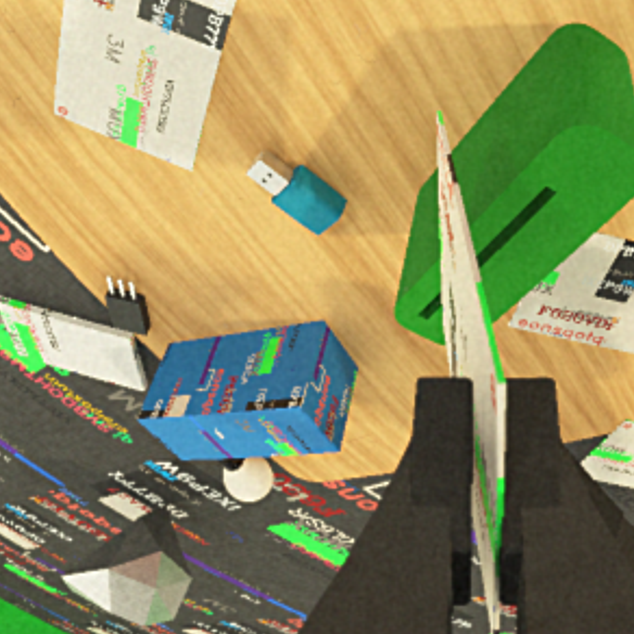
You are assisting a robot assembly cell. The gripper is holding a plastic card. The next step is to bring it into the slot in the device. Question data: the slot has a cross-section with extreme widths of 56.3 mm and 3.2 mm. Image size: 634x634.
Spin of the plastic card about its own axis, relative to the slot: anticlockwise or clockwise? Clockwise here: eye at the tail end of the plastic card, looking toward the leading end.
anticlockwise

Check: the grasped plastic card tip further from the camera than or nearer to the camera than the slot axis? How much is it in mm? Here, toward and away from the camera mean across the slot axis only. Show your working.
Leading end at (441, 224), slot at (480, 259)
Gap along the axis ≈ 7.6 mm
Pushed straight in, it lands at (445, 202)
Its miss has a component of 51.8 px nearer to the camera
Scale that way ≈ 3.08 px/mm
Offset = 51.8 / 3.08 = 16.8 mm
=> nearer, 16.8 mm

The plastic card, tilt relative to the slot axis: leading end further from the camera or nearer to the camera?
further

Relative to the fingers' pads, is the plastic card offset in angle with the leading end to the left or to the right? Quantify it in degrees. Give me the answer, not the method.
left, 8 degrees

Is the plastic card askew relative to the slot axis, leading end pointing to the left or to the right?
left
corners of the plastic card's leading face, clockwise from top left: (436, 116), (440, 116), (446, 318), (442, 318)
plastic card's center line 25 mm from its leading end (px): (452, 285)
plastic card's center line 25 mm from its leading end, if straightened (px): (428, 308)
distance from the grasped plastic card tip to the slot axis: 19.6 mm
